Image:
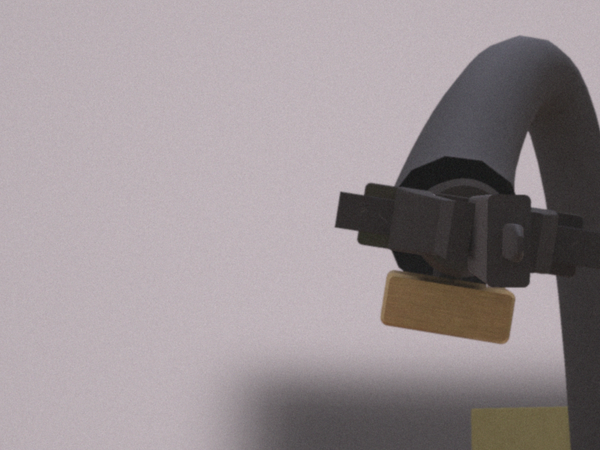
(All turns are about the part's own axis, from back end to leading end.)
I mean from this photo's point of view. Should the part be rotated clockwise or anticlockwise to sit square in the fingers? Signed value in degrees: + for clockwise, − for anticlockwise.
8.2

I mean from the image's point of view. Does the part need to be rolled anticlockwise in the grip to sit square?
no
